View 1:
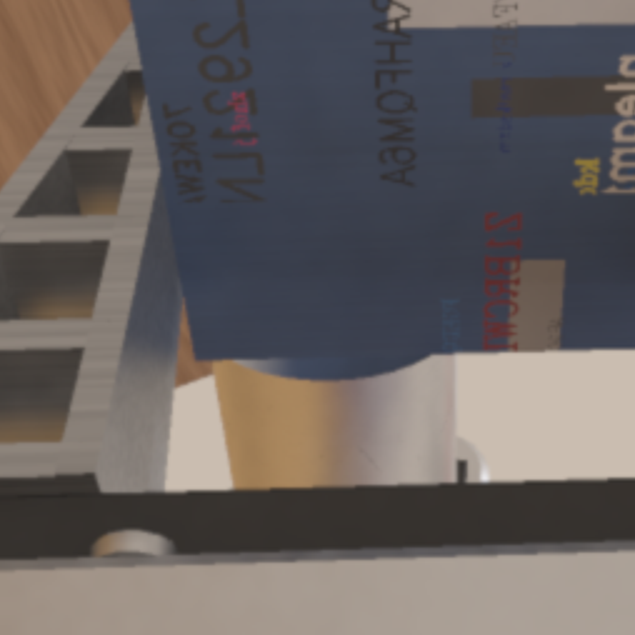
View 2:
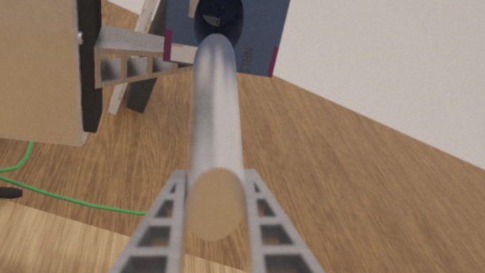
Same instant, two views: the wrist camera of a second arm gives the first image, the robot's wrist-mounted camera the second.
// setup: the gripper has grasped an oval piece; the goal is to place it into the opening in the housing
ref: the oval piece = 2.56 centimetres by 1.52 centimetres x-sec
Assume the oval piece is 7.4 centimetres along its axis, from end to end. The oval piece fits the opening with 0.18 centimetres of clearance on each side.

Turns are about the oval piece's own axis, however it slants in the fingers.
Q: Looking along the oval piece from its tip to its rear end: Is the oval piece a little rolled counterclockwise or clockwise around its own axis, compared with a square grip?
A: Counterclockwise
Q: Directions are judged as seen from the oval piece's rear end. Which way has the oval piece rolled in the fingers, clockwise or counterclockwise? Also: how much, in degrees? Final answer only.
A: 7.5 degrees clockwise
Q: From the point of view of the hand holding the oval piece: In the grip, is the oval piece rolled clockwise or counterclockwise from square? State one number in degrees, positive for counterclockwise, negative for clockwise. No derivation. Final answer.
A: -7.5
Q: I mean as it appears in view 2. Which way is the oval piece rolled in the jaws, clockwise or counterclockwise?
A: Clockwise
